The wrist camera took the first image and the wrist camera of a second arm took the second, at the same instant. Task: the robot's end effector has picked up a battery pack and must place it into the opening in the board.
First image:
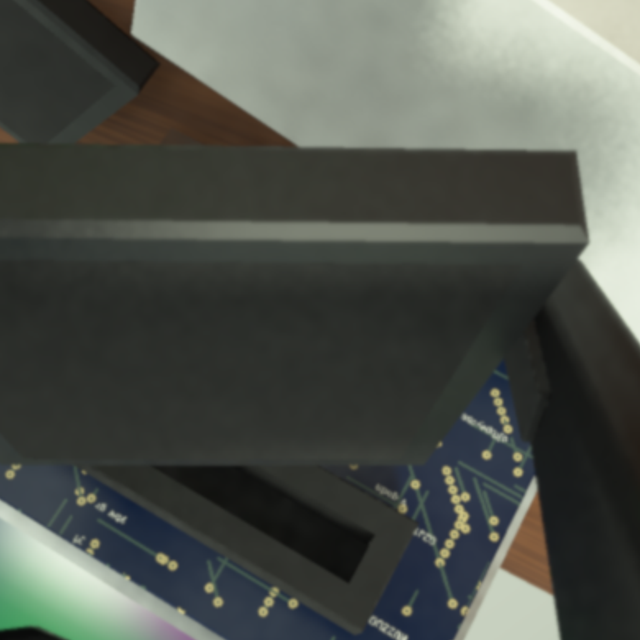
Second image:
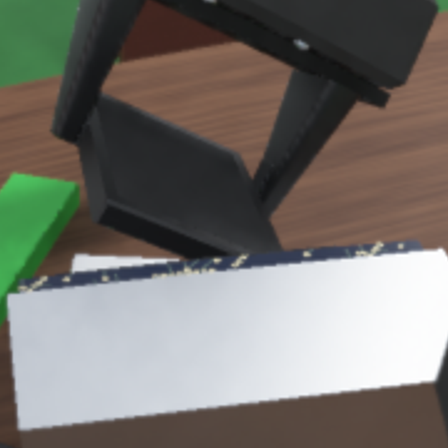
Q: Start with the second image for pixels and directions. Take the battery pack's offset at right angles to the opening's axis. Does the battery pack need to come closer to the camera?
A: Yes.

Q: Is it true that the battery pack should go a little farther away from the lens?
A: No

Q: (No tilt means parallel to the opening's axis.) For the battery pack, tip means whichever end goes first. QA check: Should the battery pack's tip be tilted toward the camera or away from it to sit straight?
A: The tip should be tilted 3° away from the camera.

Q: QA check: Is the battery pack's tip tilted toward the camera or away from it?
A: The tip is tilted 3° toward the camera.

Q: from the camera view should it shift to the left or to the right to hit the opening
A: to the left

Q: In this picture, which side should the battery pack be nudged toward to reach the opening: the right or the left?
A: It should be nudged toward the left.

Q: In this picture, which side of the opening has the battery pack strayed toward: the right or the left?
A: It has strayed toward the right.
